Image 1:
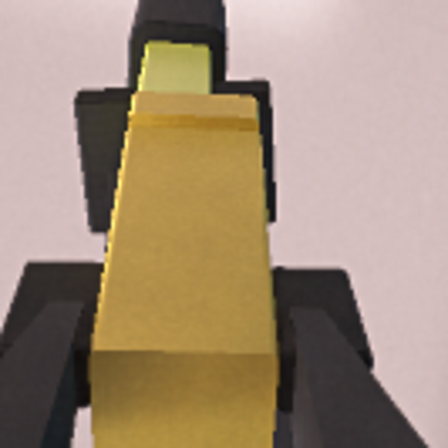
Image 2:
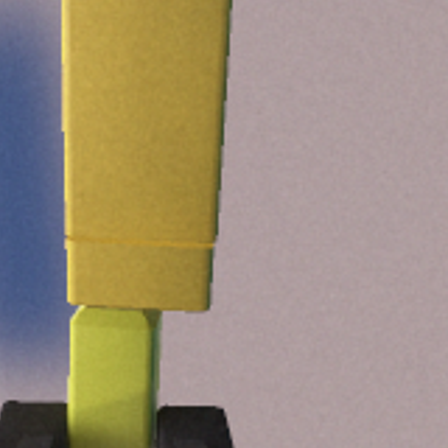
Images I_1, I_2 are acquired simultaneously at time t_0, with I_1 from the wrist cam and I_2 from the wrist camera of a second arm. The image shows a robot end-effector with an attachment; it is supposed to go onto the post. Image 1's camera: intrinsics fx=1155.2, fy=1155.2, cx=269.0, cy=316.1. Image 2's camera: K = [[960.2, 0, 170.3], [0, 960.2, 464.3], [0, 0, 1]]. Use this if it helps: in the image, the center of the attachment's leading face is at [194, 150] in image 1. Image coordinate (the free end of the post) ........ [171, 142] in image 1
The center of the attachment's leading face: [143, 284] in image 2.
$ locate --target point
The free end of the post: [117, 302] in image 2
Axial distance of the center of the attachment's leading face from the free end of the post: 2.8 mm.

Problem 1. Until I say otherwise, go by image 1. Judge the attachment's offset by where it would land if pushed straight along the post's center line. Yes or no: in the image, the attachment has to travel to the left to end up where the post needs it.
Yes

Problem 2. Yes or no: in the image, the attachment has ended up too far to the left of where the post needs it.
No

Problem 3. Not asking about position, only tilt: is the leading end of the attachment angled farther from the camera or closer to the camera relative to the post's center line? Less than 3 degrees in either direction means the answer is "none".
closer

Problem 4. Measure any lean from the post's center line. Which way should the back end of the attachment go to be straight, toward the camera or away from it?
Toward the camera, by 6.0°.

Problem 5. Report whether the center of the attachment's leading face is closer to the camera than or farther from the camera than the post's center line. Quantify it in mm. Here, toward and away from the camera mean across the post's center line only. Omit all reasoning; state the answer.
0.2 mm farther

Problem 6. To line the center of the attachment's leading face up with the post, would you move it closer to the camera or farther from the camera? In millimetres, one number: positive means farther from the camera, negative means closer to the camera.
-0.2
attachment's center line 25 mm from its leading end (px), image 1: [191, 226]
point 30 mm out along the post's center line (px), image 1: [165, 212]
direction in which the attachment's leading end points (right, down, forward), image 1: [-0.04, -0.54, 0.84]
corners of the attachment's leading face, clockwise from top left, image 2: [85, 258], [213, 265], [210, 313], [65, 305]
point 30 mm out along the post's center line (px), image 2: [123, 75]
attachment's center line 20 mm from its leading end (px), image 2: [147, 137]
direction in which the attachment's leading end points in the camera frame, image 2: [-0.04, 0.86, 0.51]
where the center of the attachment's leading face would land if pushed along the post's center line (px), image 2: [143, 304]
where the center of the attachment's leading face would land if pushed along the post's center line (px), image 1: [194, 144]
